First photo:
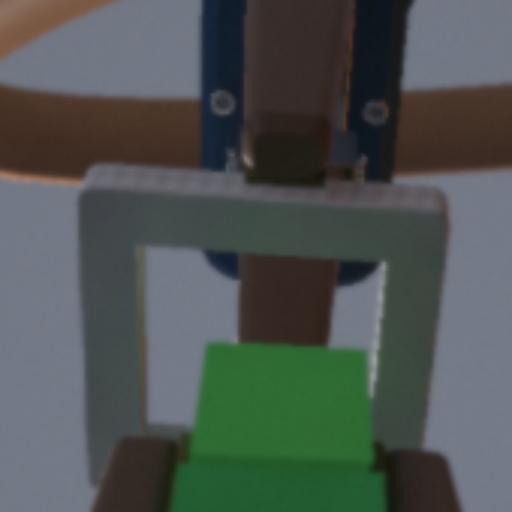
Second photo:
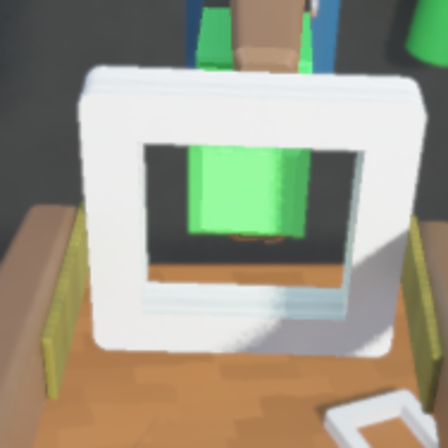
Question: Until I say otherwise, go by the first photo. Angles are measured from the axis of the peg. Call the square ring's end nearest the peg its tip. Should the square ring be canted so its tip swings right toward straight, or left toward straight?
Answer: Right
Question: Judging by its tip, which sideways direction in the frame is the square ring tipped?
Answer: Left
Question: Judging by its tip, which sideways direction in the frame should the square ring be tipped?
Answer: Right
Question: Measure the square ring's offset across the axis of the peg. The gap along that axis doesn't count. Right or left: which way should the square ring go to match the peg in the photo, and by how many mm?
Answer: Right, 3 mm
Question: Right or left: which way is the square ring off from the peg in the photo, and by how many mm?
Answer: Left, 3 mm
